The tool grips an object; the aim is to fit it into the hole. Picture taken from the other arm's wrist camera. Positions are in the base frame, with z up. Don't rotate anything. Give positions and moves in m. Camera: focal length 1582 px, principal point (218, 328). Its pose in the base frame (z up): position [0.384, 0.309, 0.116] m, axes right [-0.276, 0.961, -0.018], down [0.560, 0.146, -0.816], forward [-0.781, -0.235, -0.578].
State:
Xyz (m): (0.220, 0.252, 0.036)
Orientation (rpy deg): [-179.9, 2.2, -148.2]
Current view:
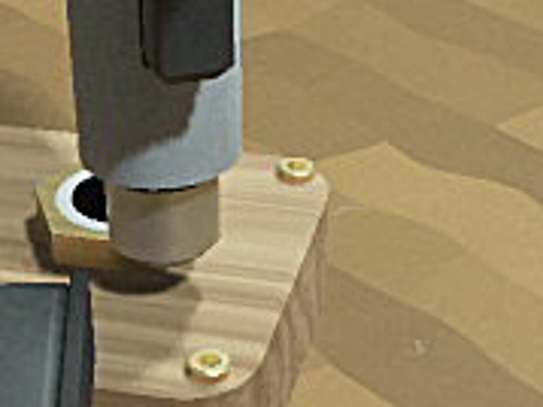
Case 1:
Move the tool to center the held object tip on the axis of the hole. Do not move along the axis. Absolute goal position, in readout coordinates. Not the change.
(0.207, 0.242, 0.036)
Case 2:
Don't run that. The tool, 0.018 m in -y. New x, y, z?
(0.220, 0.234, 0.036)
